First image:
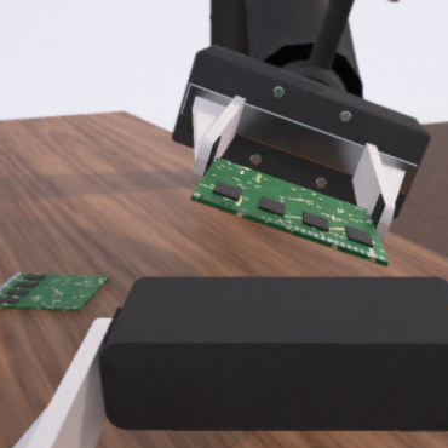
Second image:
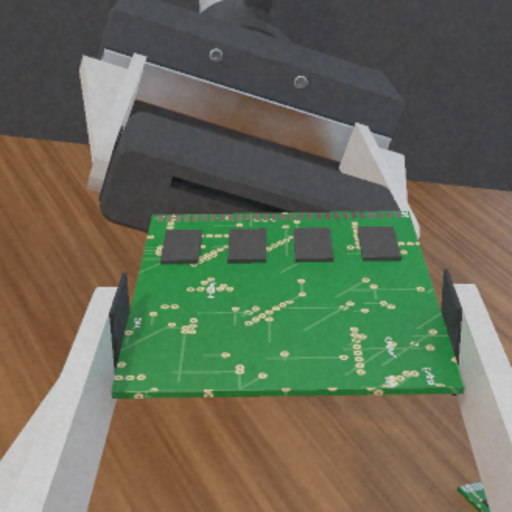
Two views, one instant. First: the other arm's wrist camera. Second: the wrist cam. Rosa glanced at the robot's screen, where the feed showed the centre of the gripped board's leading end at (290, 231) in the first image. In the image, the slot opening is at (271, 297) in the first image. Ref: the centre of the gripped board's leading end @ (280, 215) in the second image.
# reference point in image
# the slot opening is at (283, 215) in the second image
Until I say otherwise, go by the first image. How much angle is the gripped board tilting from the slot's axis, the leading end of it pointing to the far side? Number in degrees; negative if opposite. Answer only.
-6

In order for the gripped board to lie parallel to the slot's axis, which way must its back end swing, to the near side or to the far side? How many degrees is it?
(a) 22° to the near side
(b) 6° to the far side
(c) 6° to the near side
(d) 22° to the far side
c

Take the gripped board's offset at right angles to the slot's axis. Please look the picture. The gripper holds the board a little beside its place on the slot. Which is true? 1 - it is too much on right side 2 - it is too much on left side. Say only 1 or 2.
1

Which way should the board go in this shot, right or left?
It should go left.

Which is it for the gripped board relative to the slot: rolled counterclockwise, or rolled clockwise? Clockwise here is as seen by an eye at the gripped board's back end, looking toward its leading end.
counterclockwise

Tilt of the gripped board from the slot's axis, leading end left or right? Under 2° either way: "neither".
neither

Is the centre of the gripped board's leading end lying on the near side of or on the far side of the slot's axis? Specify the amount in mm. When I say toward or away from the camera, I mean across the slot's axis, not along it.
8.2 mm to the near side

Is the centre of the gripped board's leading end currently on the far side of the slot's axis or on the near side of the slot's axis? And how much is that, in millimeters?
8.2 mm to the near side

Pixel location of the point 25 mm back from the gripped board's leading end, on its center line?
(291, 211)

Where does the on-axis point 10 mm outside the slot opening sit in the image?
(272, 280)

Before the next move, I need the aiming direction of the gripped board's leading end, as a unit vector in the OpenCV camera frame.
[-0.01, 0.32, -0.95]

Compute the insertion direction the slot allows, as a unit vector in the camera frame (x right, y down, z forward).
[-0.01, 0.43, -0.90]

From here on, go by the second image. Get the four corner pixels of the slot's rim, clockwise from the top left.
(172, 176), (394, 242), (390, 252), (169, 186)

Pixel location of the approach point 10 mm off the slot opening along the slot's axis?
(285, 228)

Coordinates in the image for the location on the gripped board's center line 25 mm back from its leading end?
(282, 268)

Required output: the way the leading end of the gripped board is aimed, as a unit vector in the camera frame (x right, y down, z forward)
[0.00, -0.44, 0.90]

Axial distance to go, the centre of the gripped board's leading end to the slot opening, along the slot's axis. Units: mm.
25.9 mm

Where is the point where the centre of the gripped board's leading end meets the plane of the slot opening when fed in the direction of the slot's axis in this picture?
(275, 181)

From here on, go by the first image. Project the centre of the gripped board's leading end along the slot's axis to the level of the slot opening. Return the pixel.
(290, 268)

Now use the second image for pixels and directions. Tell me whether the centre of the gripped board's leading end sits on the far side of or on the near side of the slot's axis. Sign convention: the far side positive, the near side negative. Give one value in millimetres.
-9.3

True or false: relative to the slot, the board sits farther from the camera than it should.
False

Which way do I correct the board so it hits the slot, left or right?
right
